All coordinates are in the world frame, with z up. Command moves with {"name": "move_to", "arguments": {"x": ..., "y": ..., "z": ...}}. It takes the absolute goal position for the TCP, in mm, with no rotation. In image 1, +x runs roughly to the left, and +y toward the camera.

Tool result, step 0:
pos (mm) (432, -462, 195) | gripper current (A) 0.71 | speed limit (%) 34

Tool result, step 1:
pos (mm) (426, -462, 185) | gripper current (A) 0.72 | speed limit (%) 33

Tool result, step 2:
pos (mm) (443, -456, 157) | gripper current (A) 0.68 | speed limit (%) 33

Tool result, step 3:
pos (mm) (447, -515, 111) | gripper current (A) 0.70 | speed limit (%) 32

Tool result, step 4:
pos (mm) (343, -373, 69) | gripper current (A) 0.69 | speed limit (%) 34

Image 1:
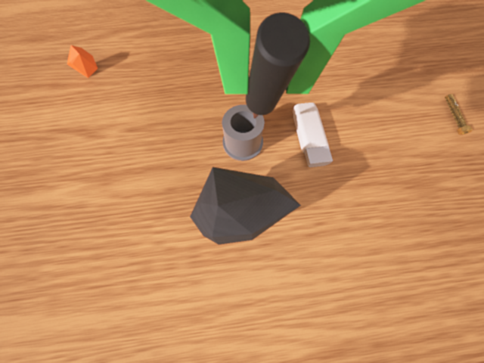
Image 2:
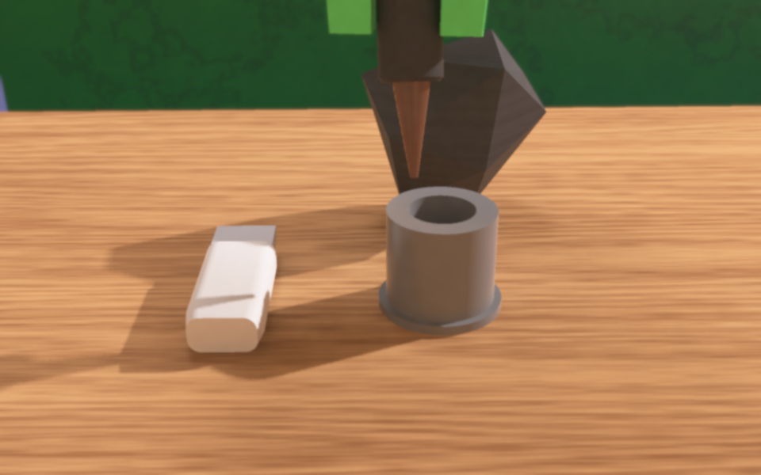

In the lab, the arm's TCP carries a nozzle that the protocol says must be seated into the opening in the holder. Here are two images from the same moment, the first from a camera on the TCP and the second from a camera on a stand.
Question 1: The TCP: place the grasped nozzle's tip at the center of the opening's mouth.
{"name": "move_to", "arguments": {"x": 350, "y": -374, "z": 62}}
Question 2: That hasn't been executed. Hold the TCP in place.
{"name": "move_to", "arguments": {"x": 343, "y": -373, "z": 69}}
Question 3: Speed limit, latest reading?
34%
